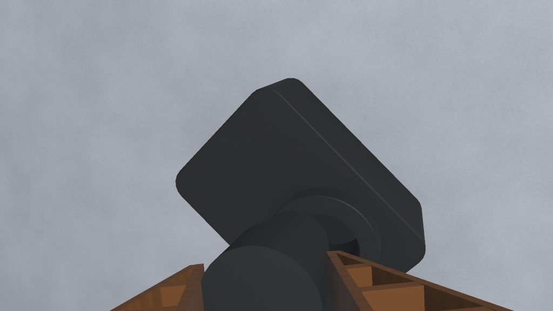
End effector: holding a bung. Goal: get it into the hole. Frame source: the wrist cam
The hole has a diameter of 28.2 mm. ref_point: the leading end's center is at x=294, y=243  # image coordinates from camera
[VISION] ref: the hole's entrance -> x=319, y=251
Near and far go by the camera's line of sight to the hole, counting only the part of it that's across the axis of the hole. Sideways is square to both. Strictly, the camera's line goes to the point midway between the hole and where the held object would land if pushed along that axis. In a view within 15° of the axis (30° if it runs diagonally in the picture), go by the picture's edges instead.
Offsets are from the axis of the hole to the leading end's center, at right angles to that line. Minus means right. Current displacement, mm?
8.4 mm
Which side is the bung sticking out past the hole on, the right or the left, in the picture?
left
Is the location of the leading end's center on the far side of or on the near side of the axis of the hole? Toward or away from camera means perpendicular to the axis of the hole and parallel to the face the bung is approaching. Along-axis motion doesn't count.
Near side
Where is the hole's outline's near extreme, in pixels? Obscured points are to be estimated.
x=335, y=217
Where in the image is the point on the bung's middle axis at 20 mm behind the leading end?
x=278, y=271
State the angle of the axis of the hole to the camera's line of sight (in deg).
26
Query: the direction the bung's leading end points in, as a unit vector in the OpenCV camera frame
[0.23, -0.19, 0.95]
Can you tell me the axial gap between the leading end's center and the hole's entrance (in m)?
0.0243
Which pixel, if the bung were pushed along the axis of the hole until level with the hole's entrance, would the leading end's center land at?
x=309, y=215
